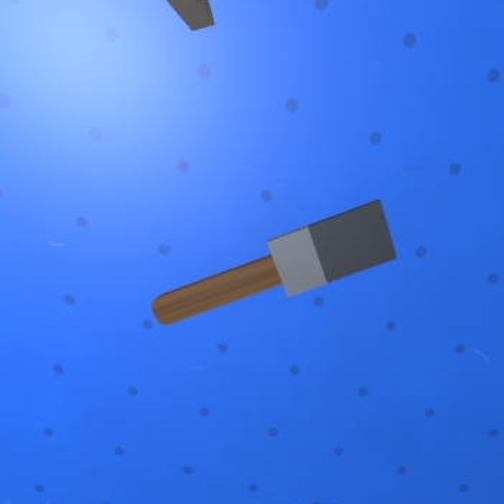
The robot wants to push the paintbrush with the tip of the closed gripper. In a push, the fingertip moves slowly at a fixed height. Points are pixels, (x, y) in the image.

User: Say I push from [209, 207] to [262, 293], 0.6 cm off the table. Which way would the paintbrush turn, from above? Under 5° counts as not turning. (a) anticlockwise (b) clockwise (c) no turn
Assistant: a
